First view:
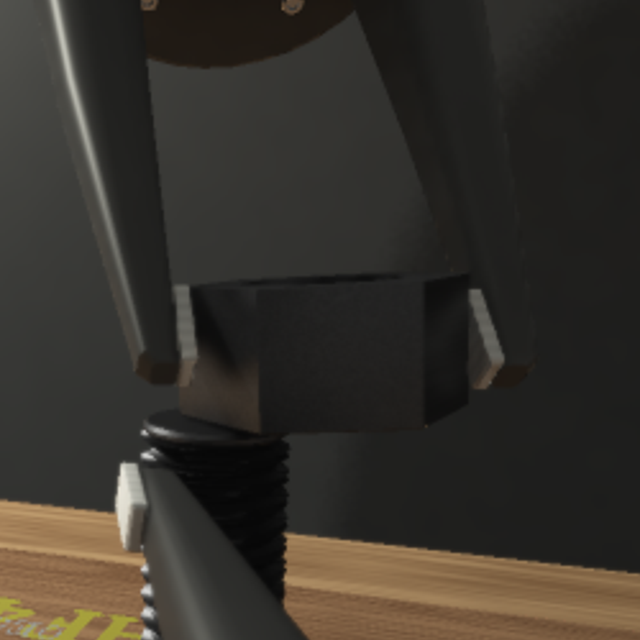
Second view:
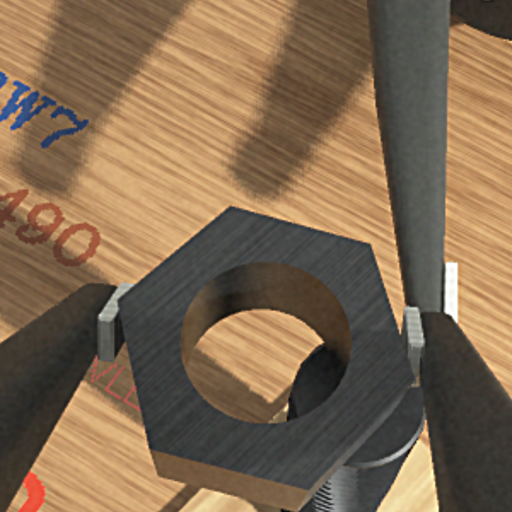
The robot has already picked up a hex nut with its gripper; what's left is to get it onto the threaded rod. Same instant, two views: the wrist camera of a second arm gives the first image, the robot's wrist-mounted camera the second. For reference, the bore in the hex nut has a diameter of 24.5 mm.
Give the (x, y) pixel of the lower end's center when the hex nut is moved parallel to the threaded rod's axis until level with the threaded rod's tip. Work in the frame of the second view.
(261, 382)
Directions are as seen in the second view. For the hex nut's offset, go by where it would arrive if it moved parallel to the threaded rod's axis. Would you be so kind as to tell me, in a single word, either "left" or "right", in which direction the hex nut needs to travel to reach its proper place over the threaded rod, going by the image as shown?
right
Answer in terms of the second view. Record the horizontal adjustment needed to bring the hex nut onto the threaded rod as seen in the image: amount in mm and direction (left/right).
16.7 mm right
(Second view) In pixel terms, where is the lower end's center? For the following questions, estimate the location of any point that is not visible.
(261, 379)
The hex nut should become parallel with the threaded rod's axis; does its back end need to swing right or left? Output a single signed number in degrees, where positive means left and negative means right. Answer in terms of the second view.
+2.5
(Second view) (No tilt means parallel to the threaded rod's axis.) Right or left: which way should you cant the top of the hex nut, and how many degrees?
Left, 2.5 degrees
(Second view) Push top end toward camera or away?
away
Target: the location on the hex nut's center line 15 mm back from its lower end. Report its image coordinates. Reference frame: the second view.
(265, 351)
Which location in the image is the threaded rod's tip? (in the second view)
(360, 397)
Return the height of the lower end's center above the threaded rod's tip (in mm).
1.4
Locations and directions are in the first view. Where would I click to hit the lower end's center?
(322, 410)
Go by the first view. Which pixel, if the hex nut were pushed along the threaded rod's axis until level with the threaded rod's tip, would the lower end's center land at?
(321, 419)
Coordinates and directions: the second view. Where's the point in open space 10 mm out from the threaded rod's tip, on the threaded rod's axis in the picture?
(366, 377)
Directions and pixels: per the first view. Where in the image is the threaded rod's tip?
(215, 420)
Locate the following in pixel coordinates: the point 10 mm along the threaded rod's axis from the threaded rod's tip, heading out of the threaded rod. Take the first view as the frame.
(216, 357)
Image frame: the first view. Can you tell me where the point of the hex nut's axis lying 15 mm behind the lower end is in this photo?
(320, 315)
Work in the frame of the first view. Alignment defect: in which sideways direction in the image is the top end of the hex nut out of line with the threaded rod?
Left
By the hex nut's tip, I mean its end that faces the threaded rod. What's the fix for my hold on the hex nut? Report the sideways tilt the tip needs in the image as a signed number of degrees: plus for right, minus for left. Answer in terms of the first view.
-2.9°
